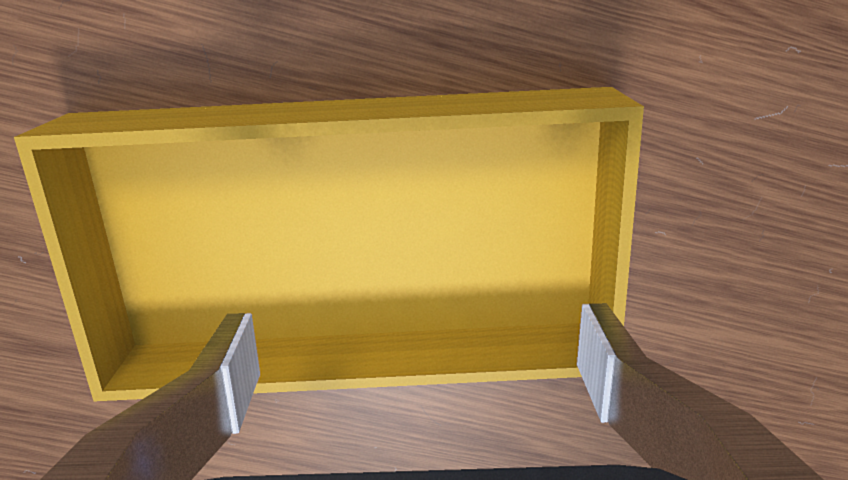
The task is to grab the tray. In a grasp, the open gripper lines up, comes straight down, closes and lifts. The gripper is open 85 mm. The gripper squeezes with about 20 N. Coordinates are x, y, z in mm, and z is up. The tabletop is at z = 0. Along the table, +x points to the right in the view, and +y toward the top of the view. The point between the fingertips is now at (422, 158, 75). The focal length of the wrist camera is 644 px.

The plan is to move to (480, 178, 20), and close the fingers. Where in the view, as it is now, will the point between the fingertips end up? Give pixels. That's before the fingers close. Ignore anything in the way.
(592, 196)

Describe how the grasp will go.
It's held firmly, and lifts cleanly.

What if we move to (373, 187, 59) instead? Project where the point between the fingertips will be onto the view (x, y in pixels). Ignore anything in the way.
(234, 215)

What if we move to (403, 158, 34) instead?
(358, 272)

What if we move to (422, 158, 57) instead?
(417, 305)

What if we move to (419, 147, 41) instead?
(409, 311)

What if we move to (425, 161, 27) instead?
(428, 251)

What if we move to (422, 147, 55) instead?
(417, 334)

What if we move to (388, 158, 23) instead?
(316, 258)
